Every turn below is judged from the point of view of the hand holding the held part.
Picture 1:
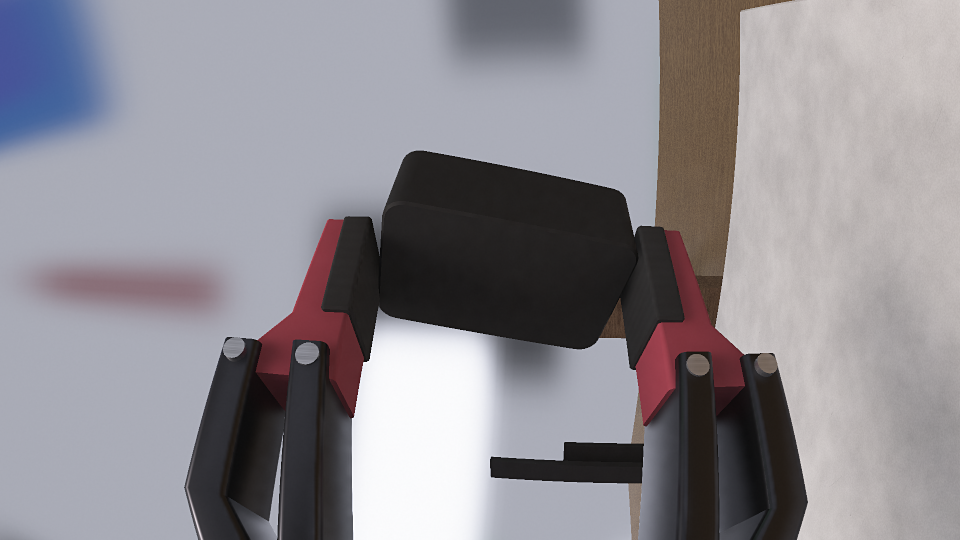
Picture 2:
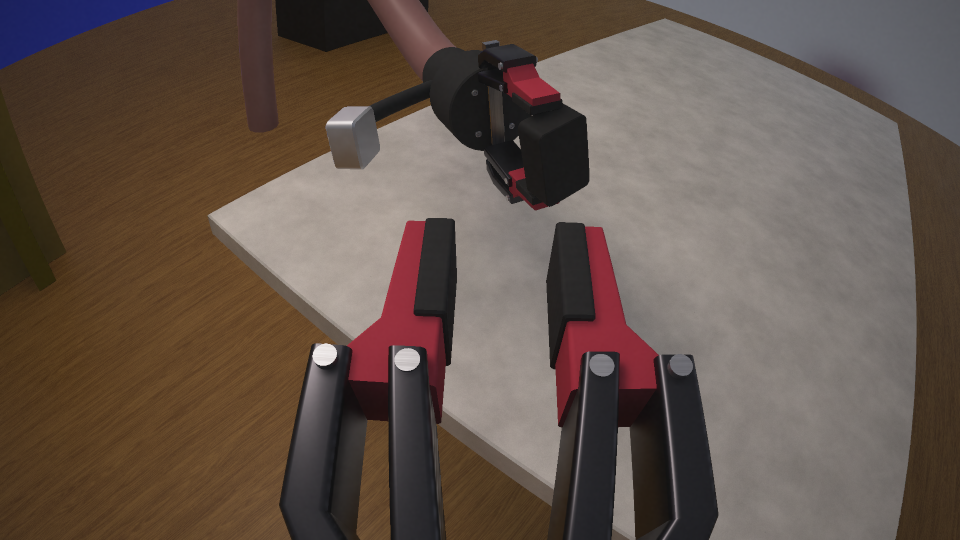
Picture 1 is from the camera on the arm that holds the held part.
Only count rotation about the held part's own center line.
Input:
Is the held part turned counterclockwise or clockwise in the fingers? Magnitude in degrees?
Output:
clockwise, 9°
